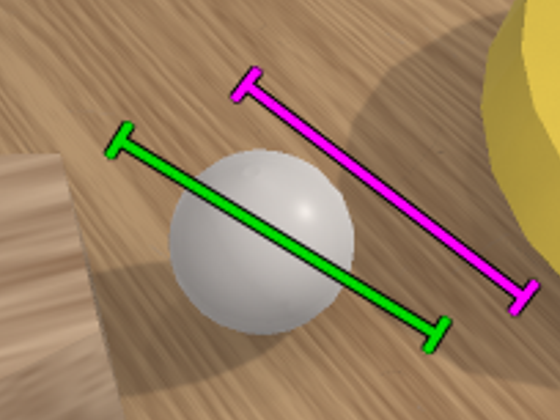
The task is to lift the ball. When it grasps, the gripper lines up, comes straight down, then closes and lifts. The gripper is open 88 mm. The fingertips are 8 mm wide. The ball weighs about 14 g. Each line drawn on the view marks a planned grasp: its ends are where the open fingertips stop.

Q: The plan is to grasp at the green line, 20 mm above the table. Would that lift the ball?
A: Yes
